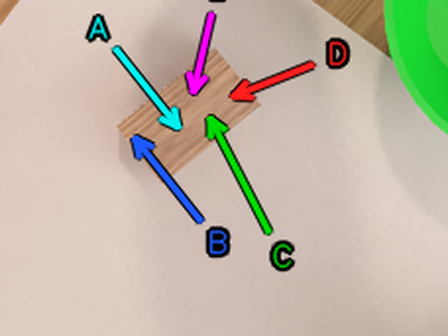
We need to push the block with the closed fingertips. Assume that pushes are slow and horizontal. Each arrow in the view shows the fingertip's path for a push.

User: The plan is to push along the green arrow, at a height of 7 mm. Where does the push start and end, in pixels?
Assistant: From (268, 231) to (210, 118)

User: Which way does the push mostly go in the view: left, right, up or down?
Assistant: up

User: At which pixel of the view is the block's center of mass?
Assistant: (187, 114)

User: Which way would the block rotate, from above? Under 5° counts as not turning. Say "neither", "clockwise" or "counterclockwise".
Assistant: counterclockwise
